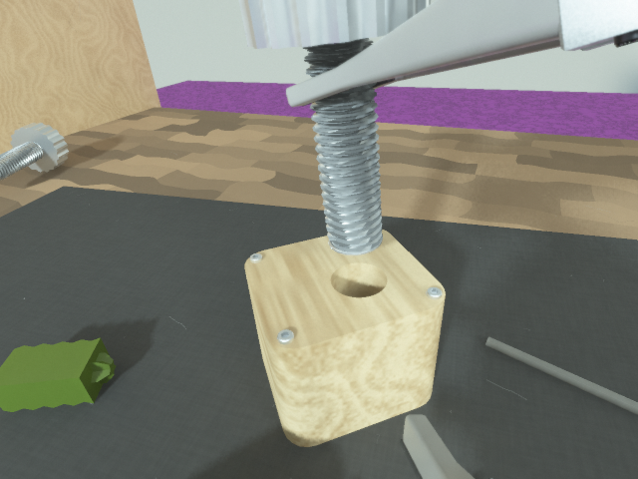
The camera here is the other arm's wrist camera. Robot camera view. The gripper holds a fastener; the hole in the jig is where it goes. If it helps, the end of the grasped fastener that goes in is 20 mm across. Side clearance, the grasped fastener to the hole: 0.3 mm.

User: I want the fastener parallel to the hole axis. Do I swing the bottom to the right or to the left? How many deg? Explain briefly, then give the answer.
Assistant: Bottom at [355, 241]
50 mm back along its center line: [342, 97]
If it were straight, that would be at [353, 95]
The difference has a component of 10.5 px to the left
At about 3.45 px/mm, that's 10.5 / 3.45 = 3.0 mm
Its back end leans asin(3.0 / 50) = 3° that way, so its bottom points to the right
So: Left, 3 degrees
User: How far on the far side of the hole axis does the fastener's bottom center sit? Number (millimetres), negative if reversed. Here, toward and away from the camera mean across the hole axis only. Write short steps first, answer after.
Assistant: Bottom at [355, 241], hole at [358, 279]
Gap along the axis ≈ 13.3 mm
Pushed straight in, it lands at [355, 271]
Its miss has a component of 8.2 px further from the camera
Scale that way ≈ 1.63 px/mm
Offset = 8.2 / 1.63 = 5.0 mm
So: 5.0
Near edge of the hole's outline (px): [359, 297]
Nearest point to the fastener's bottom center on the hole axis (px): [358, 248]
